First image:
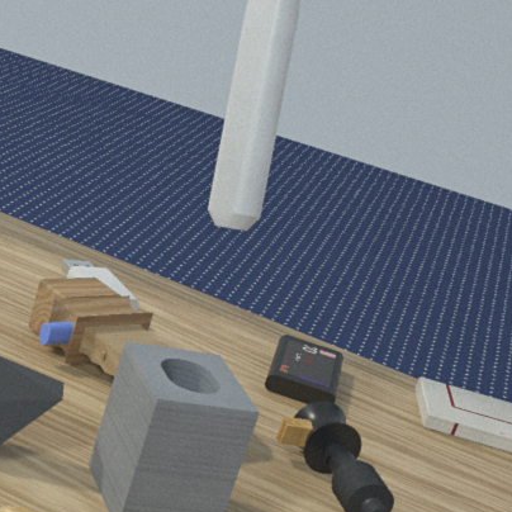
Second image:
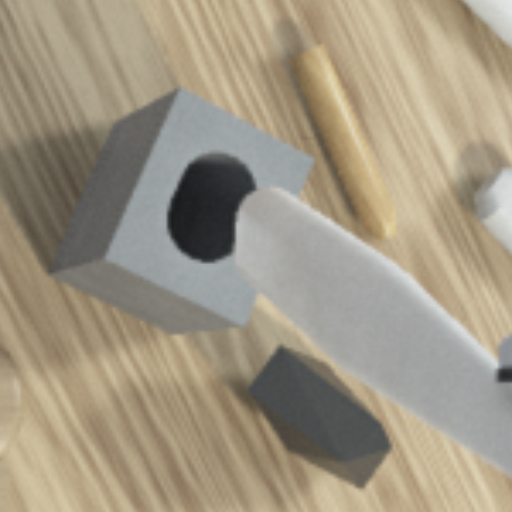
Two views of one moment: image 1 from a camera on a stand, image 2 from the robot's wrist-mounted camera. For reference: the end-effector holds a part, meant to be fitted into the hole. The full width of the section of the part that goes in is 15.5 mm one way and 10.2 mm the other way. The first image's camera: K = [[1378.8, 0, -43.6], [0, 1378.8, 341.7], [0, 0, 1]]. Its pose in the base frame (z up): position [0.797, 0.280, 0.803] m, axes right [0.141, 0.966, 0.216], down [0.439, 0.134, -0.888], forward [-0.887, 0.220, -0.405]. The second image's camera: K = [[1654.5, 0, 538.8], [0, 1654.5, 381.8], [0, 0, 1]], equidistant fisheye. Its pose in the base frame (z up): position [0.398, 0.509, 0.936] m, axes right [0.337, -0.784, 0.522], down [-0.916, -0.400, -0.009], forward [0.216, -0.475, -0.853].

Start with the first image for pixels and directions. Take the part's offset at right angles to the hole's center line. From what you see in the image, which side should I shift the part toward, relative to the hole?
The right

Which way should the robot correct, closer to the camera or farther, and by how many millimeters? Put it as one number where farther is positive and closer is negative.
-11 mm

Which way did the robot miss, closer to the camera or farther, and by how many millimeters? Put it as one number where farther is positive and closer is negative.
+11 mm

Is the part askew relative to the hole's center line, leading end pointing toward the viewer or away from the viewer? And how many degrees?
Toward, 16°

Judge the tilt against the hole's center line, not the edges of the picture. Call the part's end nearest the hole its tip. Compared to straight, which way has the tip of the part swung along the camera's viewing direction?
Toward the camera

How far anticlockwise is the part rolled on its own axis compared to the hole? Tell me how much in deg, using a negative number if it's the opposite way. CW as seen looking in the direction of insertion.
24

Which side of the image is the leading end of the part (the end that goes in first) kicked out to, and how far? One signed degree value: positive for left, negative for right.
-7°

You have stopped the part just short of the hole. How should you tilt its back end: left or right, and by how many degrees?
Right, 7°
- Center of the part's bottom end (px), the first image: (230, 228)
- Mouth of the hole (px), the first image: (190, 375)
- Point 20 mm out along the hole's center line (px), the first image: (211, 311)
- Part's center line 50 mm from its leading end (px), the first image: (266, 44)
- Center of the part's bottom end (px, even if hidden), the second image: (261, 231)
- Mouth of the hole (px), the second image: (212, 206)
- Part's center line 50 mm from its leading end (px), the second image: (351, 303)
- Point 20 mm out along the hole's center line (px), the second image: (252, 194)
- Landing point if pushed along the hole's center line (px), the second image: (177, 252)
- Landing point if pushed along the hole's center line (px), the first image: (188, 360)

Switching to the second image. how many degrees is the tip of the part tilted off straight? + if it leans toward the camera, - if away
-12°

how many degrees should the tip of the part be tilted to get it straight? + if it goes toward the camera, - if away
+12°
